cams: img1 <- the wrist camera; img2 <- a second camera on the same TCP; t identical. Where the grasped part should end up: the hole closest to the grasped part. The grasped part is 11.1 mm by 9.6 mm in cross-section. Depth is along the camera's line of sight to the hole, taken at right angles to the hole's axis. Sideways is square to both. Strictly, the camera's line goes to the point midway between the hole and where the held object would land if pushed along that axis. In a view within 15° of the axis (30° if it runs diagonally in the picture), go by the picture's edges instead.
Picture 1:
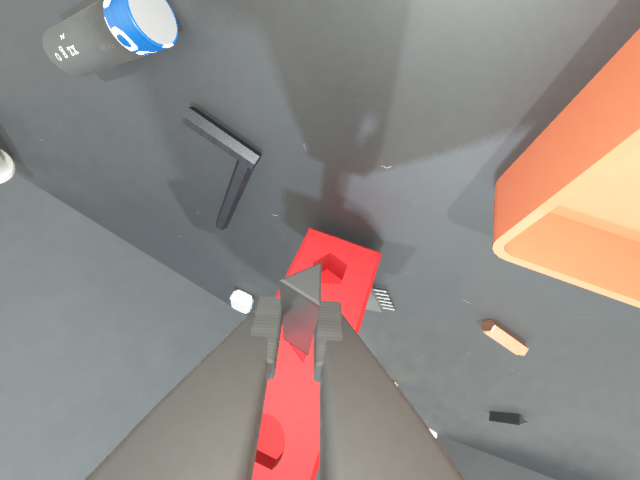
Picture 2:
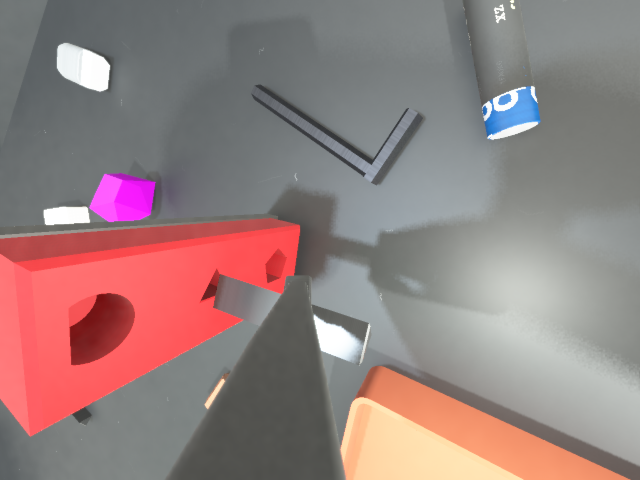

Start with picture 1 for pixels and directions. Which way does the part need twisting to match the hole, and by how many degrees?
Clockwise, 19°

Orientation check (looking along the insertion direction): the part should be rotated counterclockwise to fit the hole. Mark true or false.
False

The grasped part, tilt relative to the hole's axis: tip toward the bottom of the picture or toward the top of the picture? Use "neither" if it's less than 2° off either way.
Down

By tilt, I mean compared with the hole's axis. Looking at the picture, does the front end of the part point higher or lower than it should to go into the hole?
lower

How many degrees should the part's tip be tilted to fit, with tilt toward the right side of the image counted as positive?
2°
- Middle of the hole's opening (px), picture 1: (300, 341)
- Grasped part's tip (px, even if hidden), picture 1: (300, 340)
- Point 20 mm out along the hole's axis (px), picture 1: (300, 330)
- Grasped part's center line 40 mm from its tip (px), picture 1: (305, 296)
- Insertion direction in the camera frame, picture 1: [-0.06, 0.52, 0.85]
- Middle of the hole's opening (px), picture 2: (216, 286)
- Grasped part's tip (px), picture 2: (222, 289)
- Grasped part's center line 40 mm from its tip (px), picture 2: (336, 329)
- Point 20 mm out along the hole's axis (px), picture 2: (263, 306)
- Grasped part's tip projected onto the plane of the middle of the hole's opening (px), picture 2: (216, 286)
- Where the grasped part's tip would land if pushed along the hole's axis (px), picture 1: (300, 341)
